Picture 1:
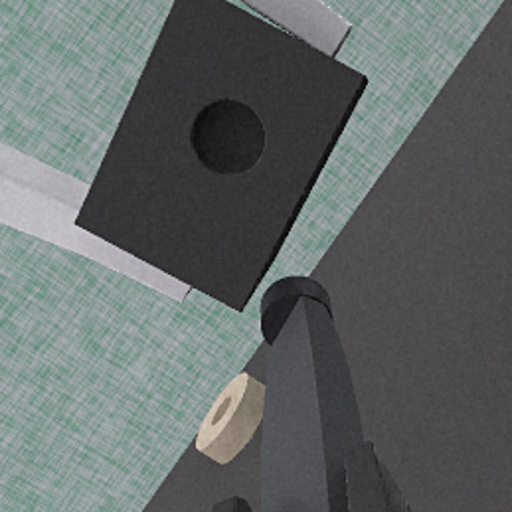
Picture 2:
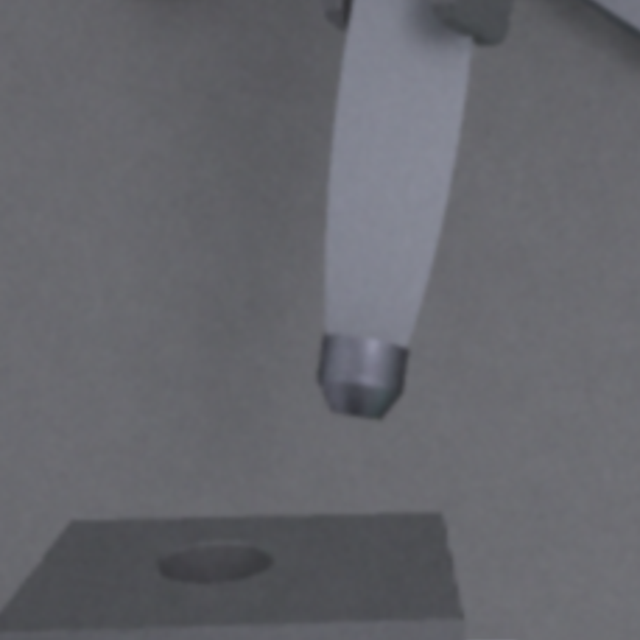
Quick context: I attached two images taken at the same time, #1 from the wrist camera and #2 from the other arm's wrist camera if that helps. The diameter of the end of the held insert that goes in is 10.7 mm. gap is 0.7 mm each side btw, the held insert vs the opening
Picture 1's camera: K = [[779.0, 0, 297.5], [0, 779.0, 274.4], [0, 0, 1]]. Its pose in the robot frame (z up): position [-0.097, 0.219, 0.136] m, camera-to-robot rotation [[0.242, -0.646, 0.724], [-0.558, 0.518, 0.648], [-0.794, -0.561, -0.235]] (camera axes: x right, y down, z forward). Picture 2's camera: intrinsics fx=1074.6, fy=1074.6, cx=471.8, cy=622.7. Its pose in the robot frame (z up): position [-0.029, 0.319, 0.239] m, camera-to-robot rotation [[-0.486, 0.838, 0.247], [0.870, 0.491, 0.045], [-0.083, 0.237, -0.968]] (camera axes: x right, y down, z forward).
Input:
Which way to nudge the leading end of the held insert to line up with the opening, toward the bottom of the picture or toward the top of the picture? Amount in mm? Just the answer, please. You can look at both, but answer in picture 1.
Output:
Up, 24 mm

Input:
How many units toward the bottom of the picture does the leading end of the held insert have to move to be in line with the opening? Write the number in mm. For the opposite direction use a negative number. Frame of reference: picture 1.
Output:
-24

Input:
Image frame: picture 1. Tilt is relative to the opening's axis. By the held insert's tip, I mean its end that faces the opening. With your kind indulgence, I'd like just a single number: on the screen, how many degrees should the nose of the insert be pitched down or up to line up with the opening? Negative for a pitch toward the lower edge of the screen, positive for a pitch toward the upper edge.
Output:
-16.1°

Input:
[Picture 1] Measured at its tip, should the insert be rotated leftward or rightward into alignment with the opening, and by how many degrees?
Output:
Rightward, 8.4°

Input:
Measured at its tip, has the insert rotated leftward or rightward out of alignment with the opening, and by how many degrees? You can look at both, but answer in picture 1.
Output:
Leftward, 8.4°
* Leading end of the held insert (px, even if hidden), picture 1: [294, 294]
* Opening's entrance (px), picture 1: [228, 138]
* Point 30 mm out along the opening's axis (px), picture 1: [184, 149]
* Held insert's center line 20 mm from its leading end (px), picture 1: [301, 369]
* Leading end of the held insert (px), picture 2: [355, 415]
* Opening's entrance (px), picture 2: [215, 561]
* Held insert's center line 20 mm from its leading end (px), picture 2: [379, 250]
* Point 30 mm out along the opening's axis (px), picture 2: [186, 272]
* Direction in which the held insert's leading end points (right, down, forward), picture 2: [-0.16, 0.98, 0.14]
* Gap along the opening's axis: 11 mm
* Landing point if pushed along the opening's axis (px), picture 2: [358, 497]
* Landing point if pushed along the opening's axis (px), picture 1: [300, 279]
